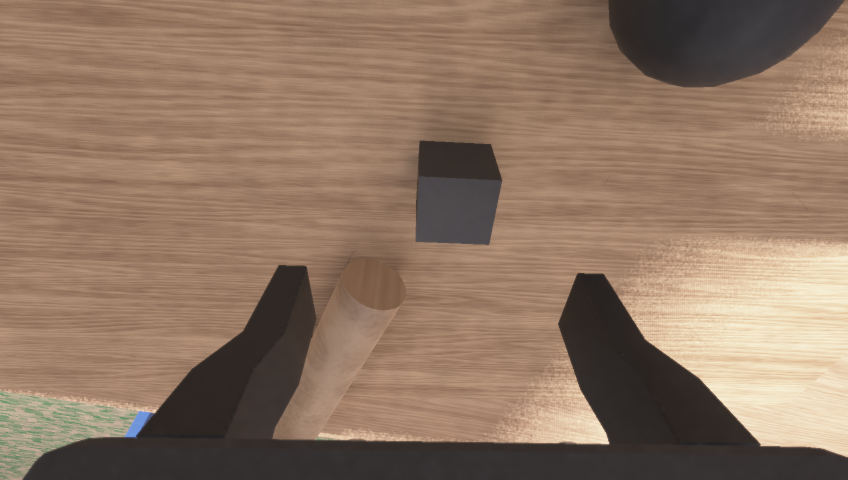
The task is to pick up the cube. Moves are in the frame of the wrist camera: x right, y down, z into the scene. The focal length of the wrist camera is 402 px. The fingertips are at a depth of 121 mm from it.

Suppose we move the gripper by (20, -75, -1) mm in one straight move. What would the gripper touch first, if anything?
The ball
